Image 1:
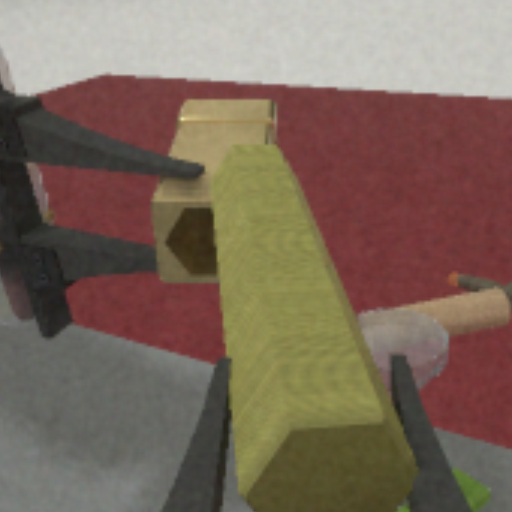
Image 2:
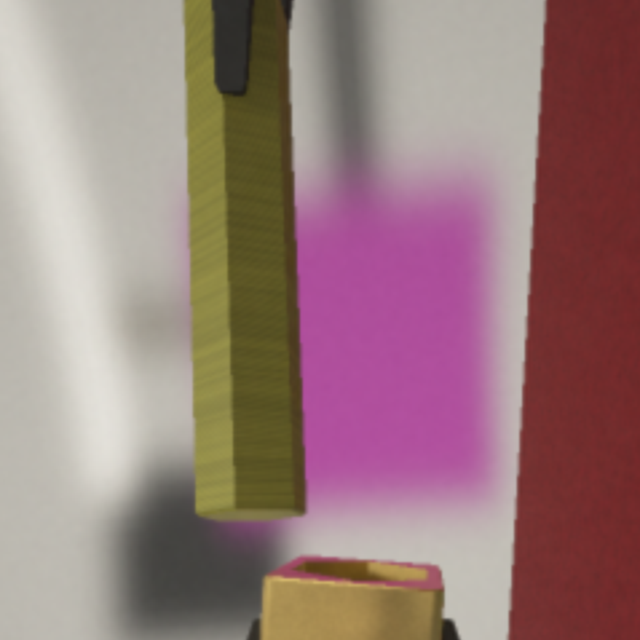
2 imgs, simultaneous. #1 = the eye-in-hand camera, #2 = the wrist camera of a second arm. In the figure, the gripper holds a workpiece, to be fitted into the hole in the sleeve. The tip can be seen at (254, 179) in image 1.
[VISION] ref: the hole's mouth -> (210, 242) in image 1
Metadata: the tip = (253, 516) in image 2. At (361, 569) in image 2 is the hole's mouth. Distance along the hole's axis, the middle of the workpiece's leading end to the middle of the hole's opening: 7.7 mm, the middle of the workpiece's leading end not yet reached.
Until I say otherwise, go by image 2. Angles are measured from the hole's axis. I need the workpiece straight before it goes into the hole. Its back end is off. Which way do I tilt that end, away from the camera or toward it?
Toward the camera.
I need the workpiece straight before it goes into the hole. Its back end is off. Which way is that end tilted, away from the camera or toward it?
Away from the camera.
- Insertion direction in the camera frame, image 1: [0.00, -0.49, 0.87]
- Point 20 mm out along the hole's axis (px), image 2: (368, 460)
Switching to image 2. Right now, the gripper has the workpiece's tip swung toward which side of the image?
Right
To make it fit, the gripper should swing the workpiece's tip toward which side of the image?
Left
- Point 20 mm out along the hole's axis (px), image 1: (202, 281)
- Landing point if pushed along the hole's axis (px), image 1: (255, 167)
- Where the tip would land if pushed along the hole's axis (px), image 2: (251, 552)
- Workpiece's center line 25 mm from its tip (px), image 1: (263, 215)
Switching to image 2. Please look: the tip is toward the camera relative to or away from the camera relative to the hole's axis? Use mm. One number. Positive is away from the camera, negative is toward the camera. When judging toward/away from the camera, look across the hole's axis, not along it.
18
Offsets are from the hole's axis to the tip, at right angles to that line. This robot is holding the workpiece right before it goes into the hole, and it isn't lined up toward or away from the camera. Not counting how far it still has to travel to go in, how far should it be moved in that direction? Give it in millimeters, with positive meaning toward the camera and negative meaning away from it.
+18 mm
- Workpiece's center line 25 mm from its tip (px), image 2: (249, 398)
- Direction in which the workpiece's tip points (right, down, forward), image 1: [-0.15, -0.38, 0.91]
